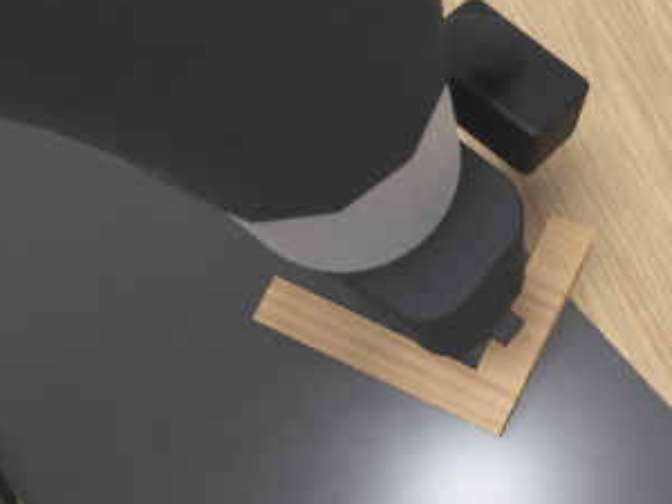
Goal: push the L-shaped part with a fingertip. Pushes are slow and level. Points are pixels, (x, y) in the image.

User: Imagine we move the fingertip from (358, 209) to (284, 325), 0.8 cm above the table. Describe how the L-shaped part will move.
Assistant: It slides, and turns counterclockwise by about 15° (seen from above).
